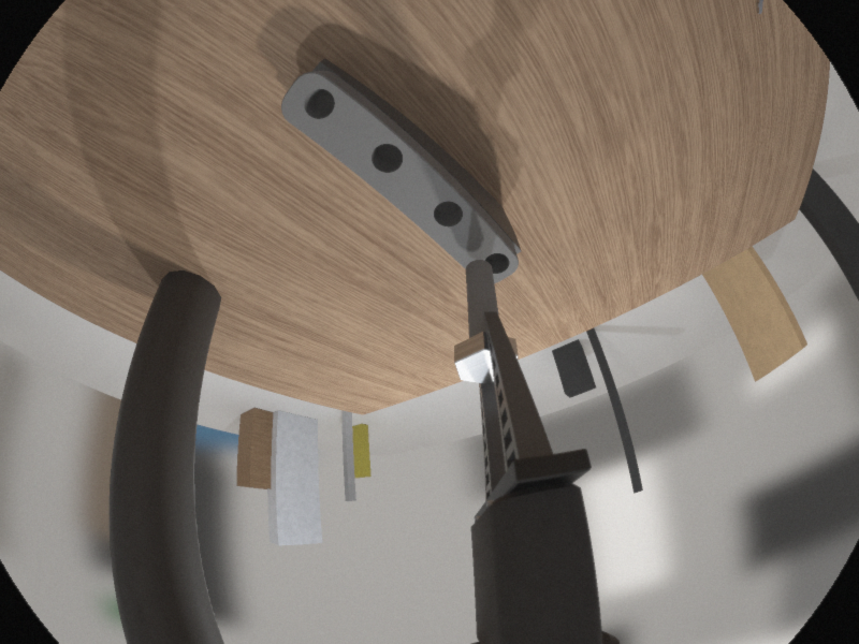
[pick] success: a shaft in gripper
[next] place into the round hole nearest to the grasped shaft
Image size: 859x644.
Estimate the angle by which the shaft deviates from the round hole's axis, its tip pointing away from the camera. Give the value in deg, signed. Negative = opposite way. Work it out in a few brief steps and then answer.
Tip at (478, 267)
50 mm back along its center line: (484, 332)
If it were straight, that would be at (485, 329)
The difference has a component of 3.0 px away from the camera
At about 1.28 px/mm, that's 3.0 / 1.28 = 2.3 mm
Its tail end leans asin(2.3 / 50) = 3° that way, so its tip points toward the camera
Final answer: -3
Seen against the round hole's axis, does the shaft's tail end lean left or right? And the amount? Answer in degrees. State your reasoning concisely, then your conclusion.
Tip at (478, 267)
50 mm back along its center line: (484, 332)
If it were straight, that would be at (485, 329)
The difference has a component of 1.2 px left
At about 1.98 px/mm, that's 1.2 / 1.98 = 0.6 mm
Its tail end leans asin(0.6 / 50) = 1° that way, so its tip points right
Final answer: Left, 1°
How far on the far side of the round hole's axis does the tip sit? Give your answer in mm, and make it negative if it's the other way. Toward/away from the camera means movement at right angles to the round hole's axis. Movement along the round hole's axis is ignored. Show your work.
Tip at (478, 267), round hole at (496, 263)
Gap along the axis ≈ 7.8 mm
Pushed straight in, it lands at (477, 260)
Its miss has a component of 6.2 px toward the camera
Scale that way ≈ 1.24 px/mm
Offset = 6.2 / 1.24 = 5.0 mm
Final answer: -5.0
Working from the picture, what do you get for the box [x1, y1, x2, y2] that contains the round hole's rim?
[484, 253, 509, 273]
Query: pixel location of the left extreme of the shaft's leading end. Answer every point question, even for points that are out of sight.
(468, 269)
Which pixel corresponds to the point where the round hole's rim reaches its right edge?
(509, 261)
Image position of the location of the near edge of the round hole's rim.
(495, 253)
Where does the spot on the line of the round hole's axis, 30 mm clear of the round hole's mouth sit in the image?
(503, 295)
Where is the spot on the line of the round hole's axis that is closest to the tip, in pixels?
(498, 271)
